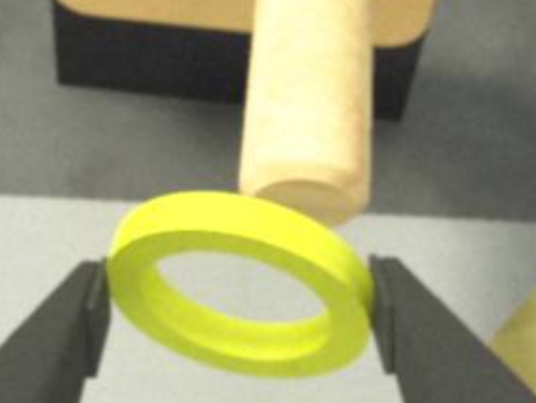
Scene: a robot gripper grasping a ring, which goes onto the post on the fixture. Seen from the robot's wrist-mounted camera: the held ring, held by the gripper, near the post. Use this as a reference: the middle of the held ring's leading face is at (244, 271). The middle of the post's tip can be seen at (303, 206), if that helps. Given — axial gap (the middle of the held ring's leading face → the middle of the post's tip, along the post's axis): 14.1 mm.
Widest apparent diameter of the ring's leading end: 265 px
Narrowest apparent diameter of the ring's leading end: 138 px
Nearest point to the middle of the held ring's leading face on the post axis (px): (298, 293)
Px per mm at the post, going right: 6.5

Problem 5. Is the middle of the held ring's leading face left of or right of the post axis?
Left

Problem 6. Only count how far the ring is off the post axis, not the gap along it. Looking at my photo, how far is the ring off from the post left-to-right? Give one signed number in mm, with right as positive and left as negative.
-8.1 mm
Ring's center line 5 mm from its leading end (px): (236, 303)

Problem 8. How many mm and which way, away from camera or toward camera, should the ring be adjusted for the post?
5.4 mm away from the camera.

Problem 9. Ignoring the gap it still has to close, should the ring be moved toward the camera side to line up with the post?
No

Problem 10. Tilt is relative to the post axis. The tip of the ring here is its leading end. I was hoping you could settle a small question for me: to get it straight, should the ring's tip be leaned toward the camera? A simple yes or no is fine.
Yes

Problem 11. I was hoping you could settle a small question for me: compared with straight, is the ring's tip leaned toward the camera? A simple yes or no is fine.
No
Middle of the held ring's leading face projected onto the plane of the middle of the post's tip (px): (251, 183)
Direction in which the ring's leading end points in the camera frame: [0.22, -0.65, 0.73]
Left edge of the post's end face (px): (251, 201)
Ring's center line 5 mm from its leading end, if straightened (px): (241, 305)

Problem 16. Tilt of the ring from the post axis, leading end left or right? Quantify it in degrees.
Right, 7.7°

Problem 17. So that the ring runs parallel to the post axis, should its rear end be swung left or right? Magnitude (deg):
Right, 7.7°
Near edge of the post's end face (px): (306, 179)
